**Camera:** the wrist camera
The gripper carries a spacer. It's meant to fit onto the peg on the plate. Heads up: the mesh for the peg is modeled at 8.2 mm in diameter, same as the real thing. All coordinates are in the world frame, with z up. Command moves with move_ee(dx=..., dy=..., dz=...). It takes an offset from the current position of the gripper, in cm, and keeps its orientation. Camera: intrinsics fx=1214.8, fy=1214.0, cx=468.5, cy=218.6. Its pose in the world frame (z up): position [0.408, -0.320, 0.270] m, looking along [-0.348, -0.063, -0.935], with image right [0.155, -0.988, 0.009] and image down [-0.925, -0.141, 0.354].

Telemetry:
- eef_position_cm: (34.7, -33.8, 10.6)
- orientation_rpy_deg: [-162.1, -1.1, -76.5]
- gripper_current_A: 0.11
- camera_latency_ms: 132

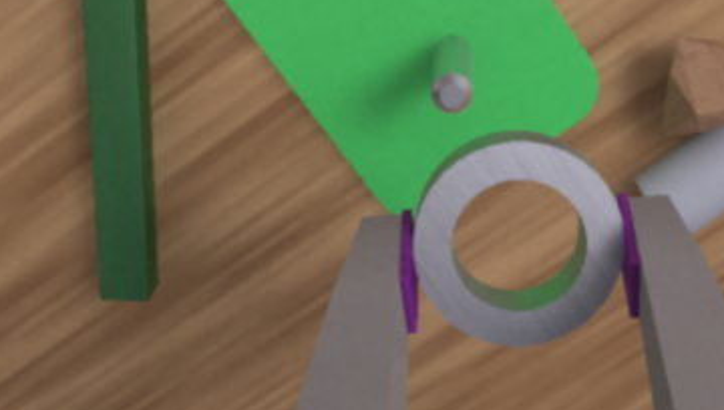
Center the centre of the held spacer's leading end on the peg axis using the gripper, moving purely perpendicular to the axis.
move_ee(dx=0.2, dy=1.0, dz=0.0)
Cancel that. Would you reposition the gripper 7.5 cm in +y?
move_ee(dx=0.0, dy=7.5, dz=0.0)
